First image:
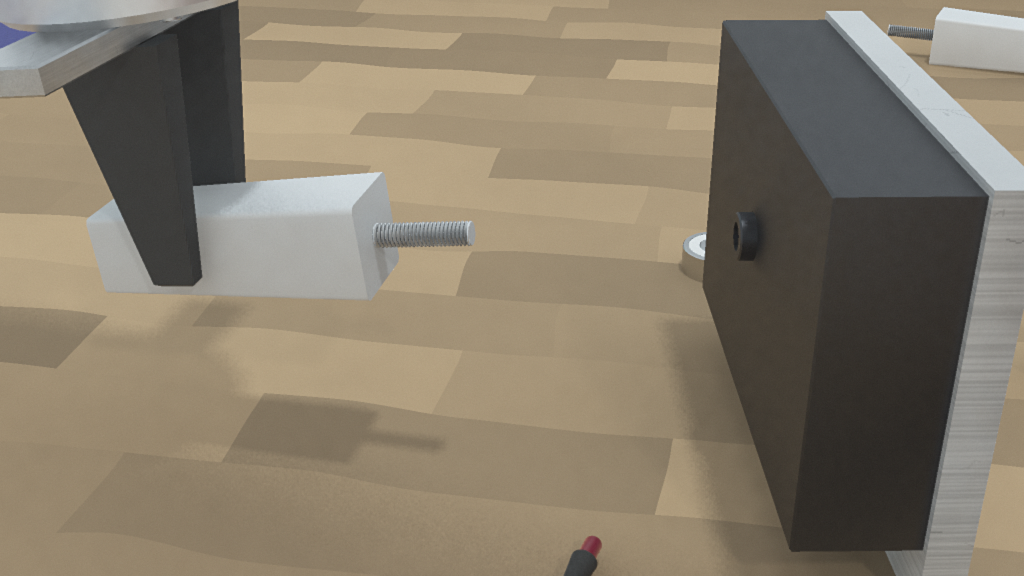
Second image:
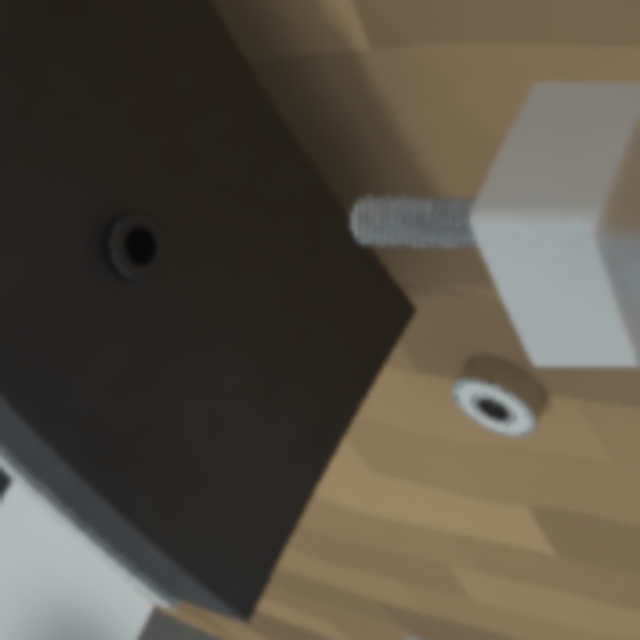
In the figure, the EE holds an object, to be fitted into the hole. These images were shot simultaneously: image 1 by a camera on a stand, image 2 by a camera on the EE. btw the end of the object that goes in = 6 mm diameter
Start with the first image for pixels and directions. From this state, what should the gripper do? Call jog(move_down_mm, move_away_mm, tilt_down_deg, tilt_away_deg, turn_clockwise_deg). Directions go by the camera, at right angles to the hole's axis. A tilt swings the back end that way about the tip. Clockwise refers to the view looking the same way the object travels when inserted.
jog(1.2, 1.9, -1, -15, 0)
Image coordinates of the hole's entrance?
[735, 236]
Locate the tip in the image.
[472, 233]
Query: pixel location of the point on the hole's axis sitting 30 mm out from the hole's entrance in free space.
[606, 237]
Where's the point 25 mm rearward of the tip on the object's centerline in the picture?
[370, 235]
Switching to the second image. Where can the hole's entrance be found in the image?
[140, 245]
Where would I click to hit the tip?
[364, 220]
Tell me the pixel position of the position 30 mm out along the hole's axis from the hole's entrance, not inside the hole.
[237, 234]
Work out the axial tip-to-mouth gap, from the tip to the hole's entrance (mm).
61
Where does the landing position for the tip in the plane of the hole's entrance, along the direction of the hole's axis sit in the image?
[129, 248]
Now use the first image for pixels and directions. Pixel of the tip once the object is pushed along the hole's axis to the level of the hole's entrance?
[737, 231]
